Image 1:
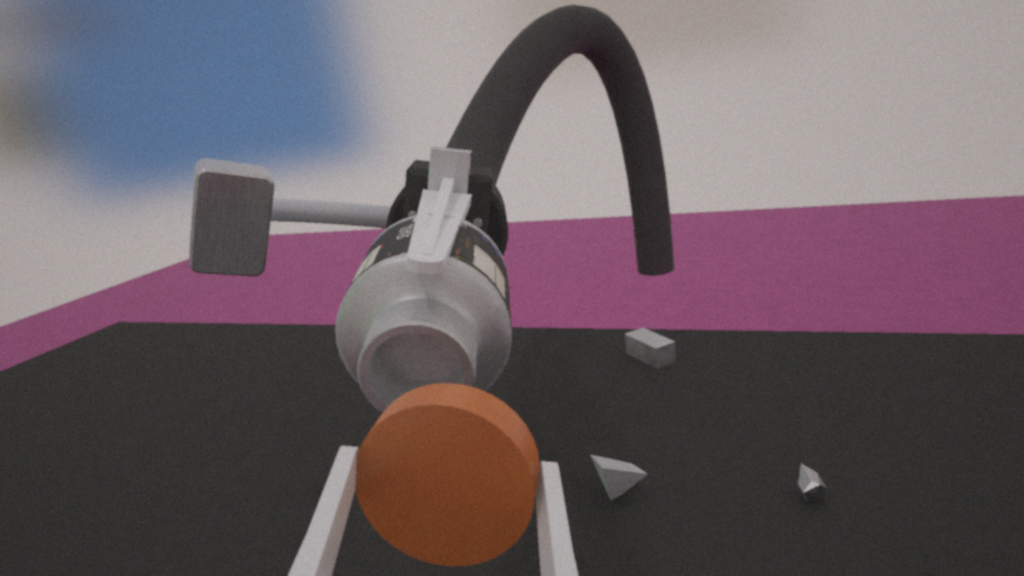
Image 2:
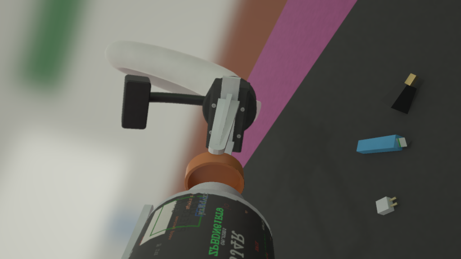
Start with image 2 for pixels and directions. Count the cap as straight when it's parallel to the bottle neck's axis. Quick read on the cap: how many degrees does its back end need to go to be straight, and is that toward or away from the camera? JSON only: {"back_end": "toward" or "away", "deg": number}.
{"back_end": "away", "deg": 10}
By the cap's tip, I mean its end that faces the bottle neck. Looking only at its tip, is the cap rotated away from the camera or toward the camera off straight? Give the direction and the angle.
Away from the camera, 10°
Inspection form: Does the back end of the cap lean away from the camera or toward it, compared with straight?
The back end leans 10° toward the camera.
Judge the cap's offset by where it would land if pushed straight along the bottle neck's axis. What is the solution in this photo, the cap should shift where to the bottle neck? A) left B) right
B
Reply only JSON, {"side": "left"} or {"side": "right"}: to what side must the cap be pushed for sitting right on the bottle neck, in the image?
{"side": "right"}
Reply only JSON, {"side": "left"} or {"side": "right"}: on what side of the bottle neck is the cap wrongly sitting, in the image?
{"side": "left"}
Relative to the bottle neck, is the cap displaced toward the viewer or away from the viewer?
Away from the viewer
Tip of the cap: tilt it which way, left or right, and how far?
6° to the left
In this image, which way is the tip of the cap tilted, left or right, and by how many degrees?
Right, 6 degrees
